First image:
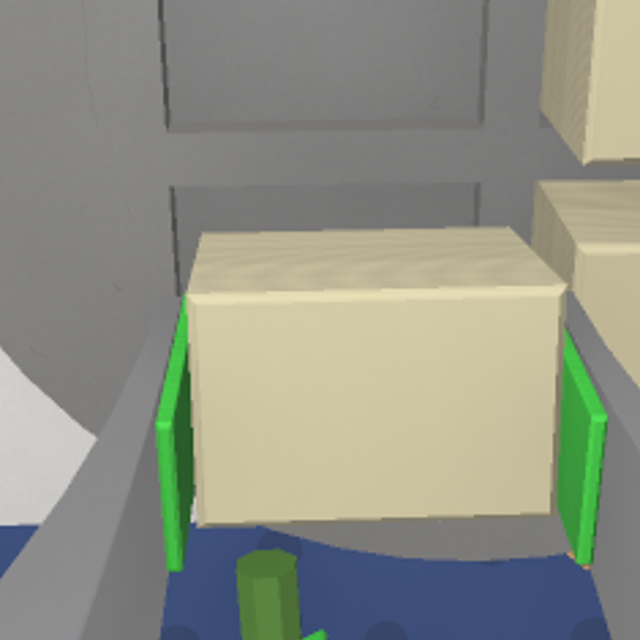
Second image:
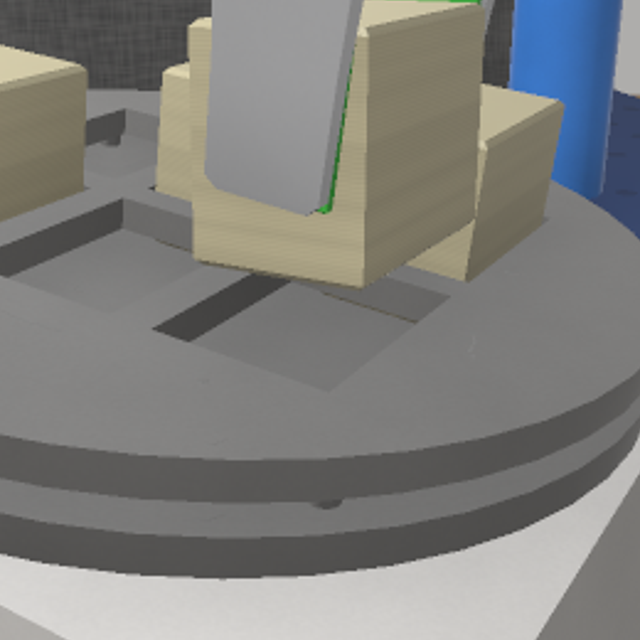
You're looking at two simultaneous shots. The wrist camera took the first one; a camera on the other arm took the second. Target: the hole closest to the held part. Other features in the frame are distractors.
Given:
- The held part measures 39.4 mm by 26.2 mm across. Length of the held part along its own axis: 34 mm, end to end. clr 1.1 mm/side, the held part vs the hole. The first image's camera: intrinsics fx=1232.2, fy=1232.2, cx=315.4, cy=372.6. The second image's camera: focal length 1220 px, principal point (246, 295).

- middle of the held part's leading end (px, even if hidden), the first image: (356, 327)
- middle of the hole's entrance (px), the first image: (326, 284)
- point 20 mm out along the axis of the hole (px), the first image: (329, 342)
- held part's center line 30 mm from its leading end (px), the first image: (375, 400)
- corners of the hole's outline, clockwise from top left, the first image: (169, 186), (481, 182), (472, 375), (181, 379)
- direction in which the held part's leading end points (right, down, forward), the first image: [-0.04, -0.30, 0.95]
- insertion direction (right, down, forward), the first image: [-0.01, -0.43, 0.90]
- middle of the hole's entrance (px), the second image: (309, 311)
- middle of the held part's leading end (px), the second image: (341, 244)
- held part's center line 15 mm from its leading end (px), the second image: (343, 144)
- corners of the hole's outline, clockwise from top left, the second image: (150, 329), (294, 249), (451, 296), (328, 392)
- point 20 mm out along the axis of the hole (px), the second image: (324, 184)
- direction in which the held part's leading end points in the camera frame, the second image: [0.01, 0.95, 0.31]
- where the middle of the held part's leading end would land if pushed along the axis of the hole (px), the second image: (333, 307)
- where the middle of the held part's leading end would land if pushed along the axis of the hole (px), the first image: (353, 297)
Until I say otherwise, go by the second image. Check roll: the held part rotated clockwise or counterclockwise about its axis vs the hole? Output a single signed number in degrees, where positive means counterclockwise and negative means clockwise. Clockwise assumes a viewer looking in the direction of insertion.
0
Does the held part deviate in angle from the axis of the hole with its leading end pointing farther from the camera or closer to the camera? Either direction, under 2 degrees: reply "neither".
closer
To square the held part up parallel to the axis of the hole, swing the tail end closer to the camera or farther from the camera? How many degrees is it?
closer, 5 degrees
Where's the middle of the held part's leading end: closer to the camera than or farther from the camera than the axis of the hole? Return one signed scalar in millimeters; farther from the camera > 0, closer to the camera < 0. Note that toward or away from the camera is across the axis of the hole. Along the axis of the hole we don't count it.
2.5
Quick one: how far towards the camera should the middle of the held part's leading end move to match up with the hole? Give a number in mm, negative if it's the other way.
2.5
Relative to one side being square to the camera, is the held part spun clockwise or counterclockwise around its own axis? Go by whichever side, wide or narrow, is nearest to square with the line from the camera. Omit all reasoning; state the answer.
clockwise
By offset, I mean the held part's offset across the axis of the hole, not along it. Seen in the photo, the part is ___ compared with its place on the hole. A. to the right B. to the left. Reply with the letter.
A
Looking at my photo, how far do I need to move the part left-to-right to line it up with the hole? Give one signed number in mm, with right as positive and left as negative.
-3.5 mm
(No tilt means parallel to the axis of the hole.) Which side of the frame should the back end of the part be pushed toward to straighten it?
Right
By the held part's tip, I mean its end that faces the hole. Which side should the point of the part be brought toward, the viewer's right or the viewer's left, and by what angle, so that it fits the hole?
The viewer's left, 6°
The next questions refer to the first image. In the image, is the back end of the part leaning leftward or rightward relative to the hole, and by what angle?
Rightward, 2°
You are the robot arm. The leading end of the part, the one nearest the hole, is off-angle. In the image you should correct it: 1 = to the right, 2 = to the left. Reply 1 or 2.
1
